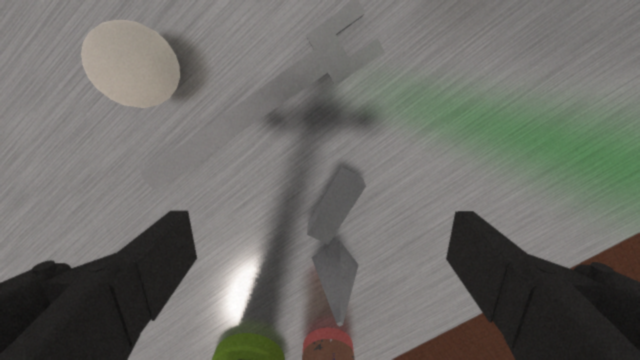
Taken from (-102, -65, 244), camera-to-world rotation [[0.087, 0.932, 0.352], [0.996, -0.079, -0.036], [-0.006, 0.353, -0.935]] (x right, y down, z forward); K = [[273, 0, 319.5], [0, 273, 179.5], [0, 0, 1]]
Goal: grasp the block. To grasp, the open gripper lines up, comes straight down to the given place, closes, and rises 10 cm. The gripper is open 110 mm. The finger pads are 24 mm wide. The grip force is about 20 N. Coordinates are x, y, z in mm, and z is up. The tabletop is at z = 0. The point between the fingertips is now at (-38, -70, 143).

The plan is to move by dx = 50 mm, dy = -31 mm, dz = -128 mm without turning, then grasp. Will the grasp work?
No.

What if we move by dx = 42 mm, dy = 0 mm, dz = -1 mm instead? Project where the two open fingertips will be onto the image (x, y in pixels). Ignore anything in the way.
(215, 308) and (442, 308)

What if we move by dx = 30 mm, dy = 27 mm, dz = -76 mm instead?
(286, 211) and (438, 211)

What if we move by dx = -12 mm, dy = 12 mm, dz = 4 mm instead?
(209, 213) and (486, 214)
